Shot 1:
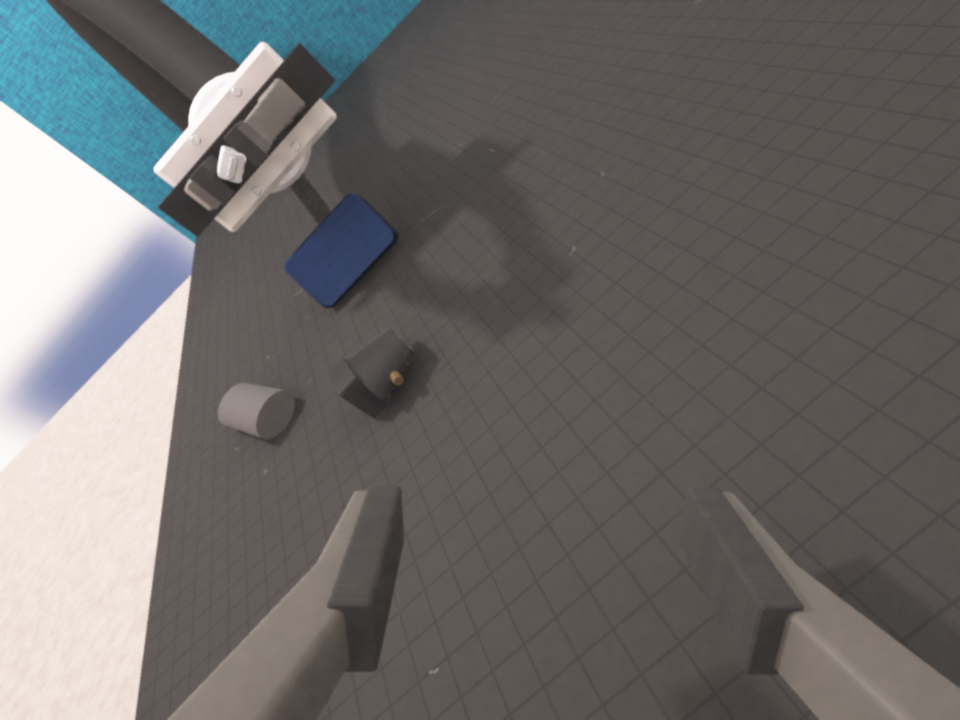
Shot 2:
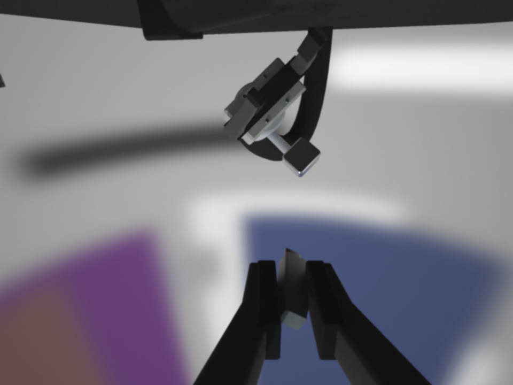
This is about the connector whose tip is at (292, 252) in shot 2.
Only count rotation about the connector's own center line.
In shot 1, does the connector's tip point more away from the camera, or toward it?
Toward
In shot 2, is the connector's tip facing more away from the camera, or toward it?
Away
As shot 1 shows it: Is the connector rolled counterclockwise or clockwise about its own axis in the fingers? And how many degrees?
26 deg counterclockwise
